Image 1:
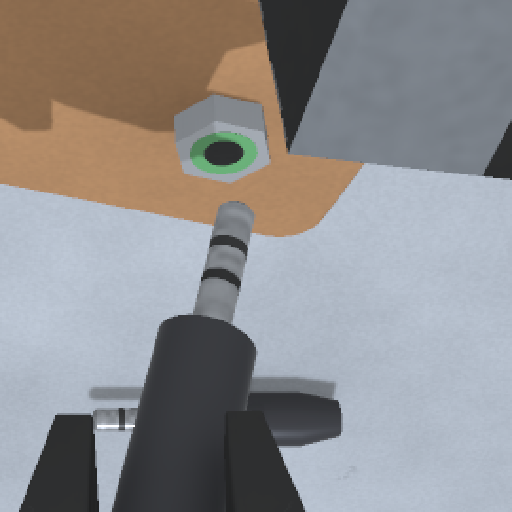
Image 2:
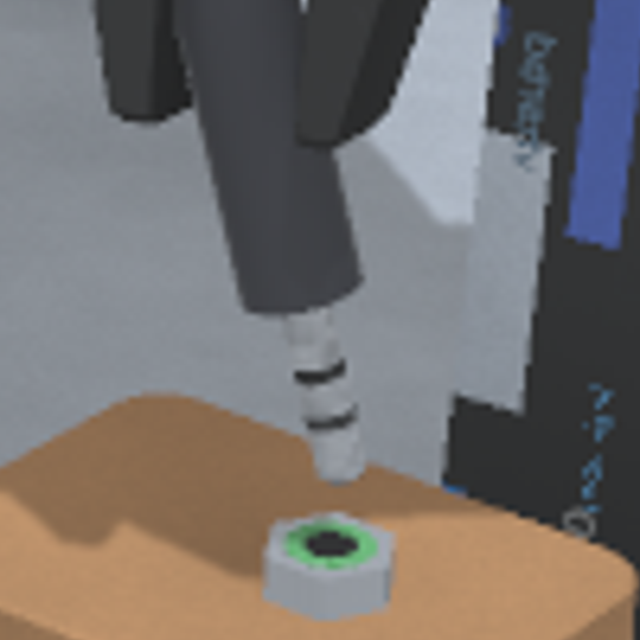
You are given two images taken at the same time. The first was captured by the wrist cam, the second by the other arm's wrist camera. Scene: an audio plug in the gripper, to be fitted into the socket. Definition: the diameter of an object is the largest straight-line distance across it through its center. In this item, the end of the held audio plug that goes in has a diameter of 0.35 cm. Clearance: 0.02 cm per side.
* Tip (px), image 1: (237, 208)
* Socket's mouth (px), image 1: (223, 153)
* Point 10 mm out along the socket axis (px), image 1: (230, 242)
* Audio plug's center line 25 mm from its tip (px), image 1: (178, 467)
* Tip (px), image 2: (344, 477)
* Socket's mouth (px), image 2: (330, 545)
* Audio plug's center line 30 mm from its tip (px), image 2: (252, 70)
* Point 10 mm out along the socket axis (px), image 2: (335, 415)
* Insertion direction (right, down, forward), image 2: [-0.04, 0.93, 0.36]
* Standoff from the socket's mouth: 5.9 mm
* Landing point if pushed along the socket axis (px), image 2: (340, 552)
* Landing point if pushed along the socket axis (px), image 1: (233, 158)

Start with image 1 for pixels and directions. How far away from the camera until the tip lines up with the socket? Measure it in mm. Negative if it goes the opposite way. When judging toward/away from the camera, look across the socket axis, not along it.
-0.9

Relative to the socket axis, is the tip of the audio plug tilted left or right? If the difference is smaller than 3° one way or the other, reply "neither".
Right
